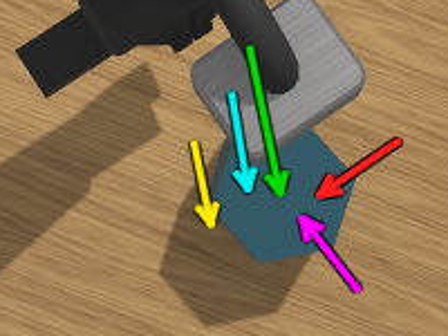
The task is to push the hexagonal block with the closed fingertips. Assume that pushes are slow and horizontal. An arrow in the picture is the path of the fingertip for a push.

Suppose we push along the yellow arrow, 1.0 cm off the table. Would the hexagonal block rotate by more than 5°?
Yes
